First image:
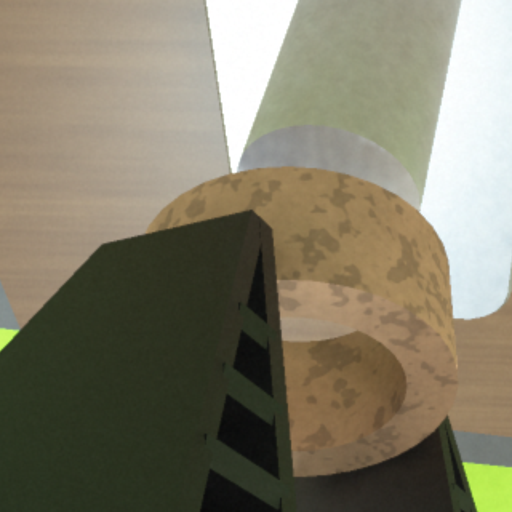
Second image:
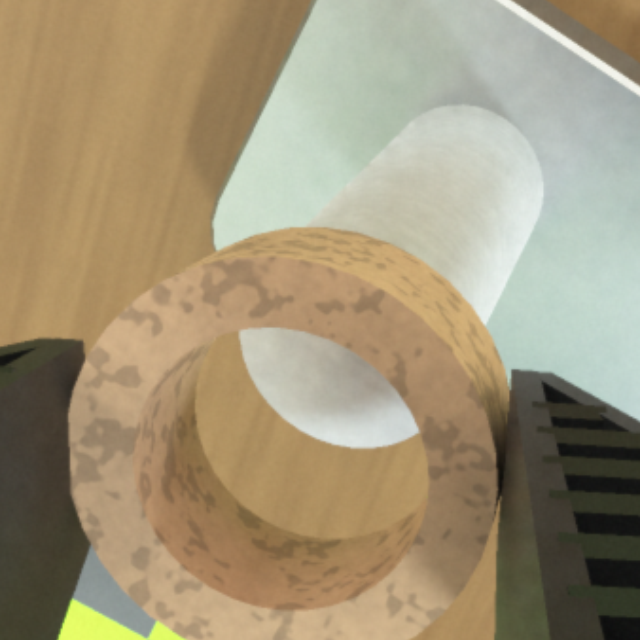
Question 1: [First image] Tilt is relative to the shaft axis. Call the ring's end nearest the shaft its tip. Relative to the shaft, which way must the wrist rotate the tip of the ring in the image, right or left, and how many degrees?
Right, 9.9 degrees

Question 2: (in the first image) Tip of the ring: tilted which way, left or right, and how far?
9.9° to the left

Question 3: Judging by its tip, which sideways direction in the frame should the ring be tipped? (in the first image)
Right

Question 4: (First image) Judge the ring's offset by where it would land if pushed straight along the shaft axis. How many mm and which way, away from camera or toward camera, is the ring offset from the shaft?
1.6 mm away from the camera.

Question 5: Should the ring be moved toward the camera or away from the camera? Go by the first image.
toward the camera

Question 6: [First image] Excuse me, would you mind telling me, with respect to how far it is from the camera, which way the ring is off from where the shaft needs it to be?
Too far from the camera

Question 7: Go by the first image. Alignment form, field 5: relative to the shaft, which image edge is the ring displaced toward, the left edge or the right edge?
Left edge
